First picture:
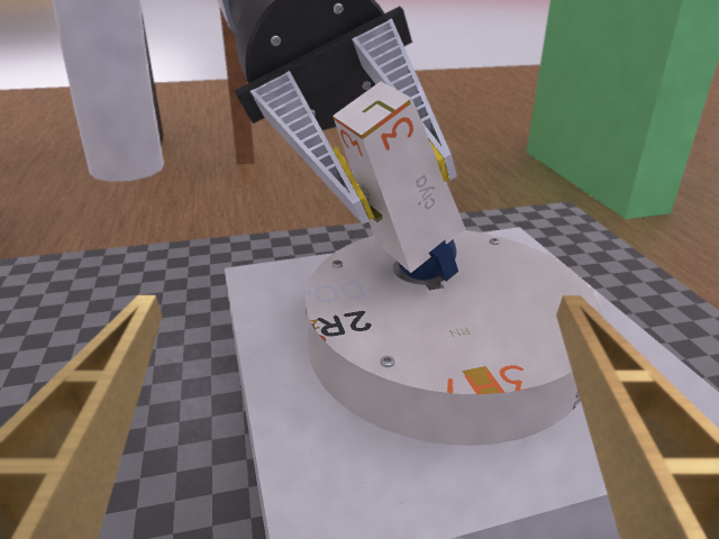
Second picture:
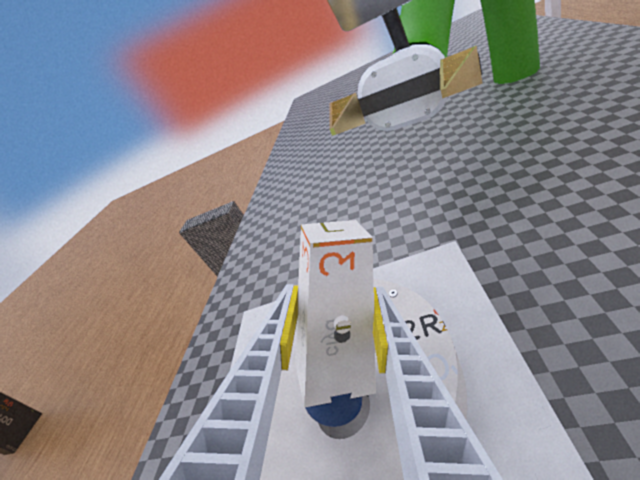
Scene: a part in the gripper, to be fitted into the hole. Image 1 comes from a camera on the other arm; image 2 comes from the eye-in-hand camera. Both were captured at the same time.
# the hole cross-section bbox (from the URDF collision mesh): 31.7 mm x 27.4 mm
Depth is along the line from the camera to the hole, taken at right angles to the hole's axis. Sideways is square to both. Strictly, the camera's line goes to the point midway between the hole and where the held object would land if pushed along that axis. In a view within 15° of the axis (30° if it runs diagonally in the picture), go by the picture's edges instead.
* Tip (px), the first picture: (427, 257)
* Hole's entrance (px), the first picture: (421, 268)
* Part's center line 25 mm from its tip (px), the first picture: (414, 221)
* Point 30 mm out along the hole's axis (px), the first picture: (425, 209)
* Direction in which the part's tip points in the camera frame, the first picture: [0.32, 0.60, 0.73]
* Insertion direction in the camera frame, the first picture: [0.00, 0.87, 0.50]
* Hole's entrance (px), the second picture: (342, 407)
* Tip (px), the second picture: (332, 401)
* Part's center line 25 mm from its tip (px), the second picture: (333, 359)
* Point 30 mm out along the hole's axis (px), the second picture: (315, 375)
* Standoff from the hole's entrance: 6.1 mm
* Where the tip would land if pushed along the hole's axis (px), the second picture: (337, 407)
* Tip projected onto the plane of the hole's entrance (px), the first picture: (426, 268)

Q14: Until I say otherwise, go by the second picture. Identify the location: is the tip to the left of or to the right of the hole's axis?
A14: Left

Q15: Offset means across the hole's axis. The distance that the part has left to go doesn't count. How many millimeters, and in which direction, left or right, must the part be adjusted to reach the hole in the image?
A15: 1.7 mm, right

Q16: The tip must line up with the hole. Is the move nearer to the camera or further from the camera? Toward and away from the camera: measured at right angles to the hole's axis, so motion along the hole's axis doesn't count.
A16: Nearer

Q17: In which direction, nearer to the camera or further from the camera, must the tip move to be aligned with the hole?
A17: Nearer

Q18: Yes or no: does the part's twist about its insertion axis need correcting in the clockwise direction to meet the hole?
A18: Yes

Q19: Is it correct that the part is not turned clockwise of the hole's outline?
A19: Yes

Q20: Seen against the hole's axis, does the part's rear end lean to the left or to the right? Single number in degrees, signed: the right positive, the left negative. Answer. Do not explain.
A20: 27

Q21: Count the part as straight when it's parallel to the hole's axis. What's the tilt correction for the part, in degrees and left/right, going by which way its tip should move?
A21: 27° right

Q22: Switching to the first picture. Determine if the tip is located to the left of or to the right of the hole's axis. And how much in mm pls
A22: 2.4 mm right

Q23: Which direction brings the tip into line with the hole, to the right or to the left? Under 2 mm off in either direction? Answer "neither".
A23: Left
